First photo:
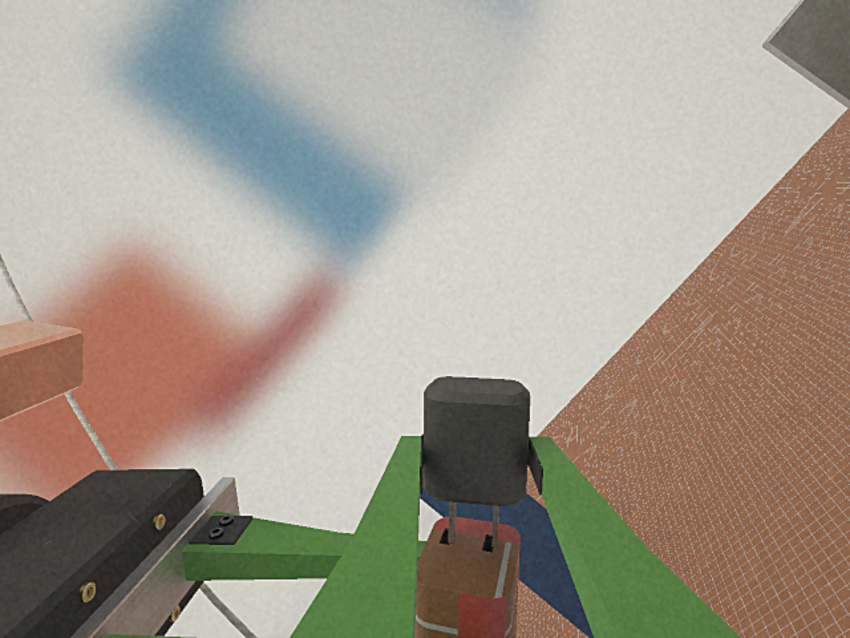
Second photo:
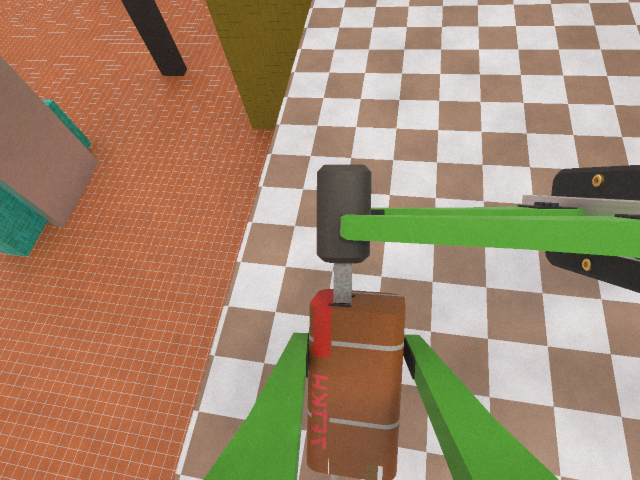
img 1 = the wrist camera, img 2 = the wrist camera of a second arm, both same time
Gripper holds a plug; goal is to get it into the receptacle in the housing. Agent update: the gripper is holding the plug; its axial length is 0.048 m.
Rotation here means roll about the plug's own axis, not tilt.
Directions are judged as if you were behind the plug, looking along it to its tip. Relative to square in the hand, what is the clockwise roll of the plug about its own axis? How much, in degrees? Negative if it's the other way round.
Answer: +8.6
